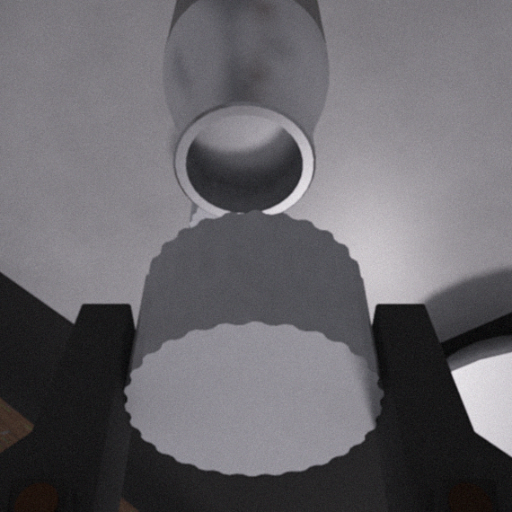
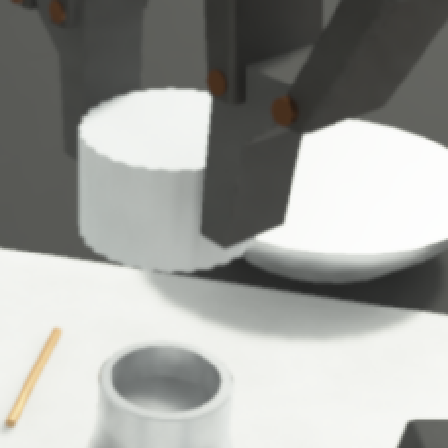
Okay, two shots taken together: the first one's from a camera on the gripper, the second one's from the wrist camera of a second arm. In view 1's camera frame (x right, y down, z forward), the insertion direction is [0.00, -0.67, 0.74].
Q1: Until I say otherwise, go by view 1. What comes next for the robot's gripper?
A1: Move the gripped workpiece 2.0 mm to the left and 0.6 mm further from the camera. Then push it straight on.
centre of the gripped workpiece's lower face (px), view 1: (254, 296)
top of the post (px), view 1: (244, 167)
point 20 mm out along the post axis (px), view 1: (243, 227)
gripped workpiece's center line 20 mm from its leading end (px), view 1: (253, 396)
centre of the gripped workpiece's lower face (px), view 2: (166, 225)
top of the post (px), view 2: (165, 377)
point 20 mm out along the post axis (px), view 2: (170, 303)
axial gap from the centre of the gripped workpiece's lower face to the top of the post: 38.6 mm
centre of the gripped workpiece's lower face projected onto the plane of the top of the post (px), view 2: (157, 374)
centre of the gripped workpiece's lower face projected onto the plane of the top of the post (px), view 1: (254, 164)
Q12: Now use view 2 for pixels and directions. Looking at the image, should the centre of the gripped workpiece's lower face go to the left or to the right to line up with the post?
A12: right
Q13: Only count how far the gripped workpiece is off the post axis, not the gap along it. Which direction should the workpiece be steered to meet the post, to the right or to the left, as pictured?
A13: It should be steered to the right.
